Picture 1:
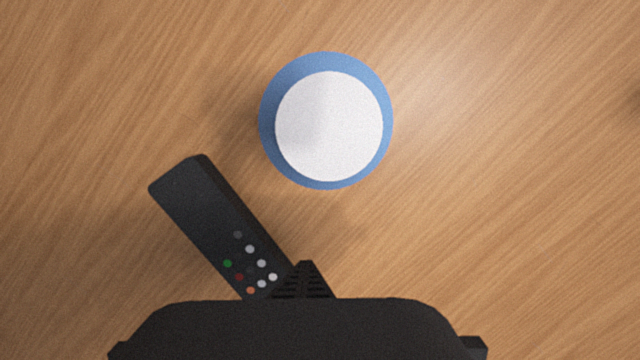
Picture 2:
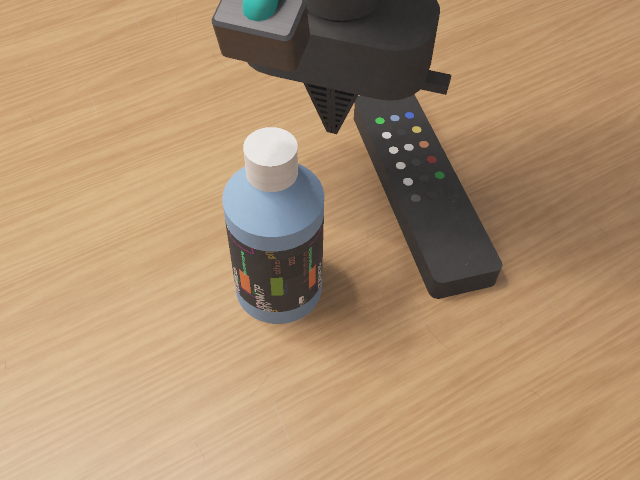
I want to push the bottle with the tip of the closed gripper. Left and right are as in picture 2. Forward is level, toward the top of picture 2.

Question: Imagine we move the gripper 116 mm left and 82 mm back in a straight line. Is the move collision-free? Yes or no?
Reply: No
